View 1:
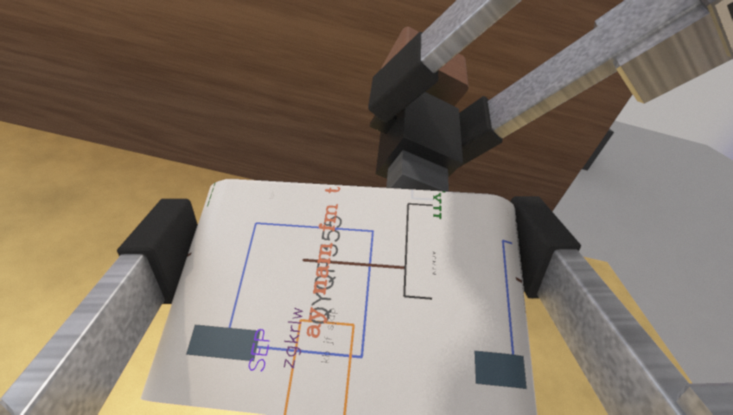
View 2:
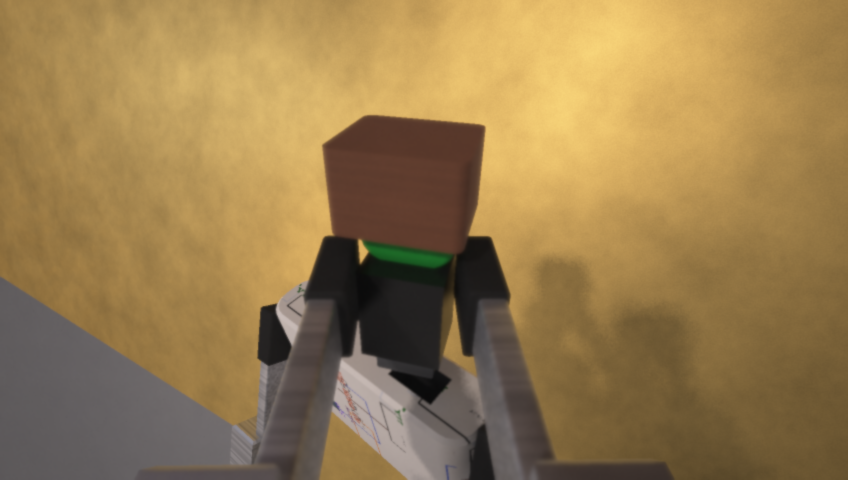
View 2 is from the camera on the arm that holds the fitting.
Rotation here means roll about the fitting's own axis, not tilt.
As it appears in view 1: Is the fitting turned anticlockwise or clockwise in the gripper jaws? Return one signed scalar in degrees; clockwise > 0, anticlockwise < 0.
-15.9
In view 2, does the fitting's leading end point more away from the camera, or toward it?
away
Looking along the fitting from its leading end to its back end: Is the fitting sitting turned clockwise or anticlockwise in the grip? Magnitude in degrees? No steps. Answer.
anticlockwise, 15.9°
